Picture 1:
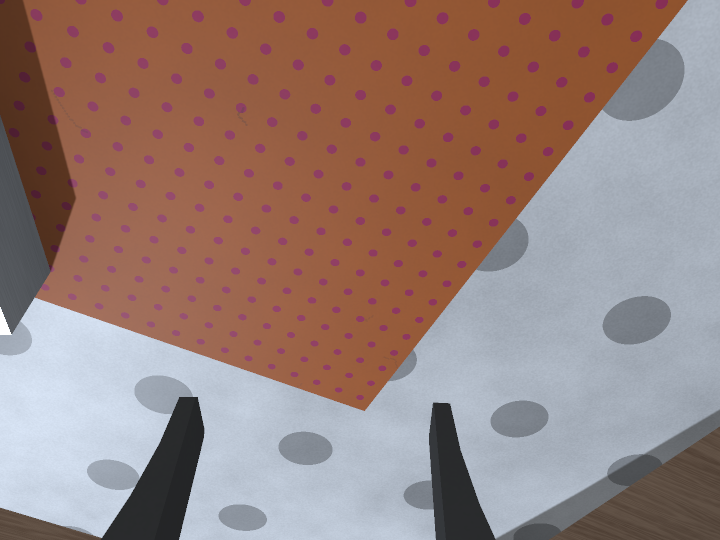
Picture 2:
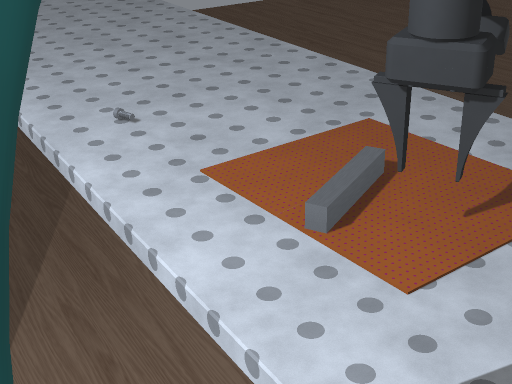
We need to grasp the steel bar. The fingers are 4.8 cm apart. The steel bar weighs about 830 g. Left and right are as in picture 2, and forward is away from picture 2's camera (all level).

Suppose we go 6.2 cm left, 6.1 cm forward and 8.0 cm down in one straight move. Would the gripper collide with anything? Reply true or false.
true
